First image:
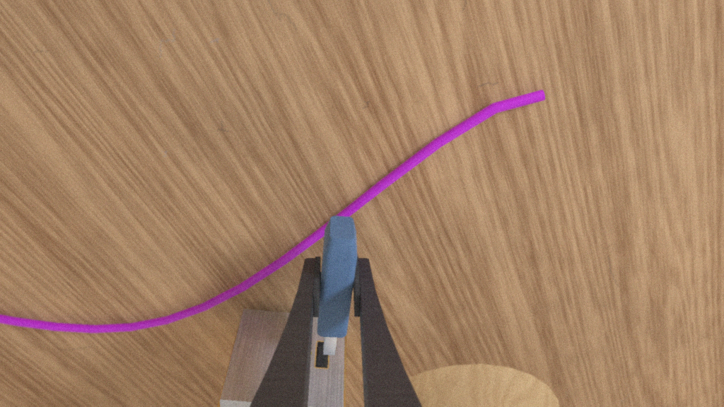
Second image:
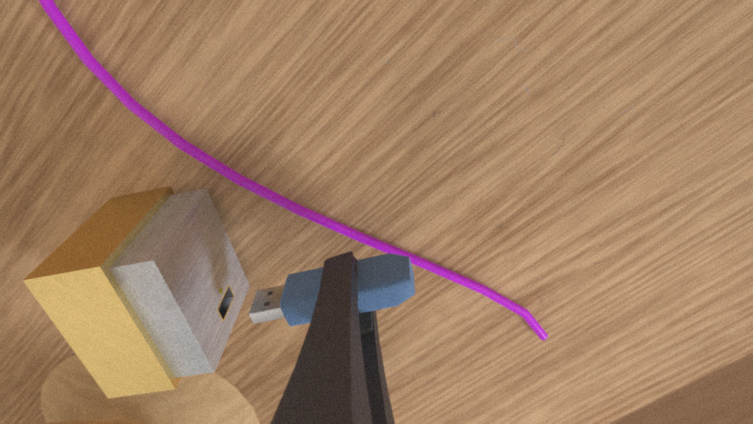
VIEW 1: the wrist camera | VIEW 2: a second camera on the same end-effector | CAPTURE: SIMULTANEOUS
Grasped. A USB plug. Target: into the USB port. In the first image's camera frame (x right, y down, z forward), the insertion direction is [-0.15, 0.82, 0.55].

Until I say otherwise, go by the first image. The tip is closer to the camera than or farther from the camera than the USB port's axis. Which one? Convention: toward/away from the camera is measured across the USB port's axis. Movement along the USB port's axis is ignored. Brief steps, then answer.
The first image: tip at x=329, y=342, USB port at x=322, y=354
The second image: tip at x=255, y=306, USB port at x=226, y=302
Let g be the gap along the axis, d the offset away from the first image's camera, and s the offset to the right in the first image
s ≈ 2.0 mm
In the first image it looks 4.7 mm out along the axis: 0.62 g + 0.78 d - 0.01 s = 4.7
In the second image it looks 9.0 mm out along the axis: 0.9 g + 0.38 d + 0.23 s = 9.0
Solving: g = 10.4 mm, d = -2.2 mm
Answer: closer

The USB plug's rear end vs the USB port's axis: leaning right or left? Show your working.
Tip at x=329, y=342
50 mm back along its center line: x=341, y=236
If it were straight, that would be at x=348, y=237
The difference has a component of 7.1 px left
At about 3.16 px/mm, that's 7.1 / 3.16 = 2.2 mm
Its rear end leans asin(2.2 / 50) = 3° that way, so its tip points right
Answer: left

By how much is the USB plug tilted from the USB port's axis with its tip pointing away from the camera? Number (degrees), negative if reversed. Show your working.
Tip at x=329, y=342
50 mm back along its center line: x=341, y=236
If it were straight, that would be at x=348, y=237
The difference has a component of 0.2 px farther from the camera
At about 1.93 px/mm, that's 0.2 / 1.93 = 0.1 mm
Its rear end leans asin(0.1 / 50) = 0° that way
Answer: 0
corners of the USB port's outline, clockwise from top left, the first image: x=317, y=341, x=329, y=342, x=327, y=368, x=315, y=367
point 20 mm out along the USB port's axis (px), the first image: x=328, y=319
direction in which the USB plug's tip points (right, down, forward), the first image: [-0.11, 0.83, 0.55]
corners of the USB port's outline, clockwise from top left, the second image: x=228, y=285, x=233, y=296, x=223, y=320, x=217, y=309
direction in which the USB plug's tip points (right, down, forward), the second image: [-0.96, 0.22, 0.15]
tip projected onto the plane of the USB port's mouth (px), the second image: x=225, y=311
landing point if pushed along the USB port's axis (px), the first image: x=326, y=360

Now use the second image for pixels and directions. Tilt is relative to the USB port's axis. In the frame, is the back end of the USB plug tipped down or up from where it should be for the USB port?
up

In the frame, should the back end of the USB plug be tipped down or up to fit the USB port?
down
